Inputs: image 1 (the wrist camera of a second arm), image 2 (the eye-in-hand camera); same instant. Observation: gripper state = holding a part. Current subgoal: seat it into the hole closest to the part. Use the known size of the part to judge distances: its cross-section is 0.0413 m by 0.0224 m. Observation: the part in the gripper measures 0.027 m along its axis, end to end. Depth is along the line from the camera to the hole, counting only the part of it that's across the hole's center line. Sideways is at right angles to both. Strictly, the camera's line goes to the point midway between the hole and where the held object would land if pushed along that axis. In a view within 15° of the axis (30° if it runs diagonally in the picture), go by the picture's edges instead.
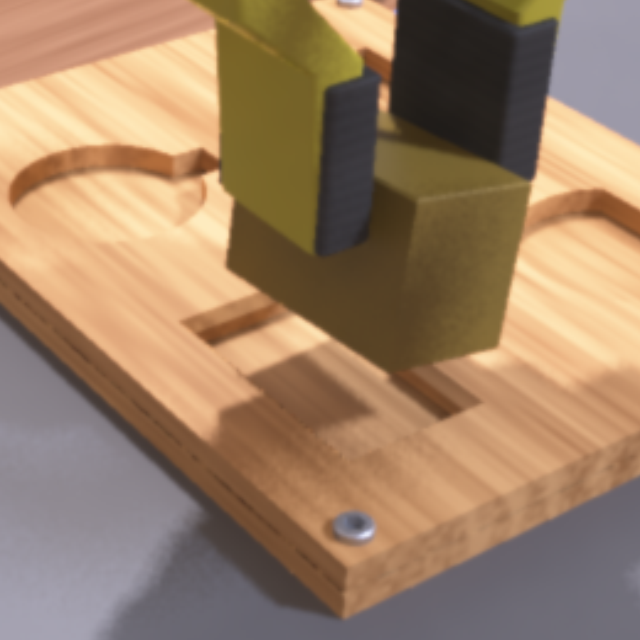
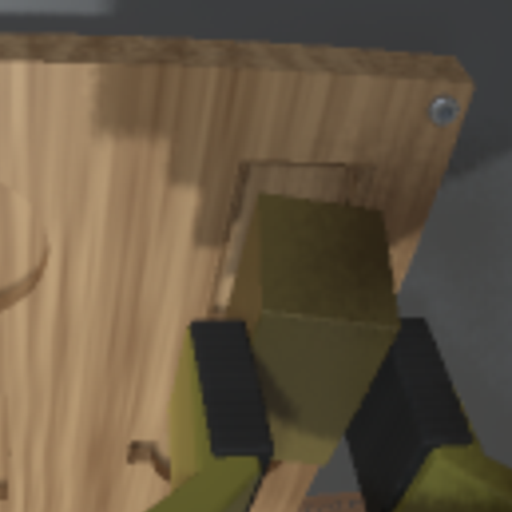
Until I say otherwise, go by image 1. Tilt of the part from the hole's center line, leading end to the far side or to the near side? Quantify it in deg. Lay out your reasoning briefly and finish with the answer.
If it were straight, the part would be seen about 57° from end-on
It's seen about 67° from end-on
Its tail end leans 67 - 57 = 10° to the far side, so its leading end points to the near side
Final answer: 10° to the near side
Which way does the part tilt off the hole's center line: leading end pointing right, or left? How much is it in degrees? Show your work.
Leading end at x=357, y=309
20 mm back along its center line: x=376, y=188
If it were straight, that would be at x=365, y=196
The difference has a component of 11.0 px right
At about 6.62 px/mm, that's 11.0 / 6.62 = 1.7 mm
Its tail end leans asin(1.7 / 20) = 5° that way, so its leading end points left
Final answer: 5° left
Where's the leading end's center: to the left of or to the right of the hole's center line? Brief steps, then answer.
Leading end at x=357, y=309, hole at x=326, y=360
Gap along the axis ≈ 11.7 mm
Pushed straight in, it lands at x=352, y=370
Its miss has a component of 27.0 px right
Scale that way ≈ 6.15 px/mm
Offset = 27.0 / 6.15 = 4.4 mm
Final answer: right
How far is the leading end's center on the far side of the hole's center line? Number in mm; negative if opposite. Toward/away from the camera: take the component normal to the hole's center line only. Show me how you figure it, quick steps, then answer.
Image 1: leading end at x=357, y=309, hole at x=326, y=360
Image 2: leading end at x=293, y=279, hole at x=285, y=255
Let g be the gap along the axis, d the offset away from image 1's camera, and s the offset to the right in image 1
s ≈ 4.4 mm
In image 1 it looks 8.4 mm out along the axis: 0.83 g + 0.56 d - 0.01 s = 8.4
In image 2 it looks 0.2 mm across the axis (right is positive): -0.91 d - 0.41 s = 0.2
Solving: g = 11.7 mm, d = -2.2 mm
Final answer: -2.2
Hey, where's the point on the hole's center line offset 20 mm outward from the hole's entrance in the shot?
x=332, y=254
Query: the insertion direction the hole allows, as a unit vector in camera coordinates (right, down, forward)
[-0.01, 0.77, 0.63]
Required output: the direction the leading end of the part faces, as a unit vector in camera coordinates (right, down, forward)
[-0.11, 0.86, 0.50]
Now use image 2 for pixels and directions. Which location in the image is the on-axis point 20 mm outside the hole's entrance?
x=307, y=328
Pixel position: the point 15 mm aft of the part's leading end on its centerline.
x=296, y=342
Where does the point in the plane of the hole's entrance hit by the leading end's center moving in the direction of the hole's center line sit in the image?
x=280, y=238
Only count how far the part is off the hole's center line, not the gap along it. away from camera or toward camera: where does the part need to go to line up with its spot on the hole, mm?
away from camera, 4.9 mm
